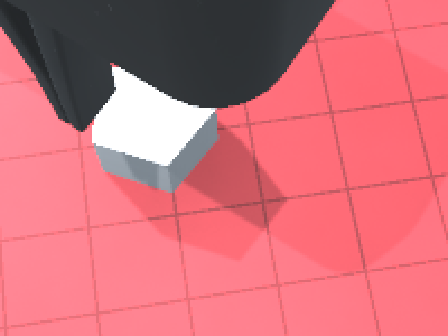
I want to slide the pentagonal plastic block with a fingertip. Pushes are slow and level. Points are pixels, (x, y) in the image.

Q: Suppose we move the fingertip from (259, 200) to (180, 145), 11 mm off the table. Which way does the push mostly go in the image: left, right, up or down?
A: left

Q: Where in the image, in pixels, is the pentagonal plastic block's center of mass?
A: (152, 123)

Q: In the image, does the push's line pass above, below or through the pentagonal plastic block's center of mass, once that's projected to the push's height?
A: Through it

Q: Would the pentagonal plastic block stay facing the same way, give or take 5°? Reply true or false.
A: true
